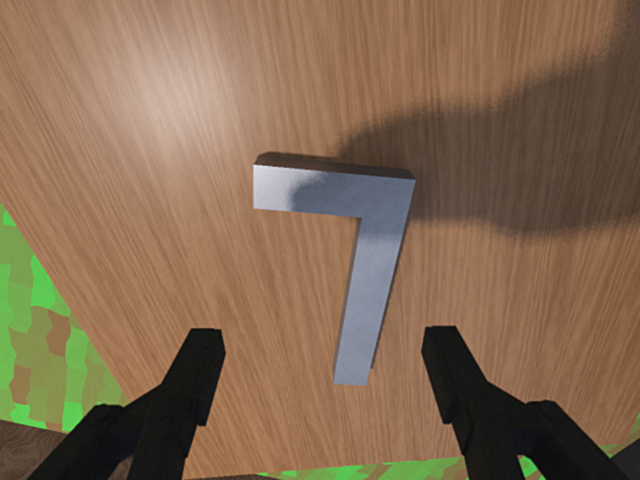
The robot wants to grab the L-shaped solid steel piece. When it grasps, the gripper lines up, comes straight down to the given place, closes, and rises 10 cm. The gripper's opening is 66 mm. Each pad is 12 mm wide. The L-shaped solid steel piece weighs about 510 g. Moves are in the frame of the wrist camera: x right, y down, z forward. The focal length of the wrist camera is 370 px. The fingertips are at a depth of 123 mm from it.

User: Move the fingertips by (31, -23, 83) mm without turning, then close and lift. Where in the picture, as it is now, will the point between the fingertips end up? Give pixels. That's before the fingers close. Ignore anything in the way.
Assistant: (376, 257)

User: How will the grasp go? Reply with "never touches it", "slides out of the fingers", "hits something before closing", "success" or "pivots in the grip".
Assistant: success
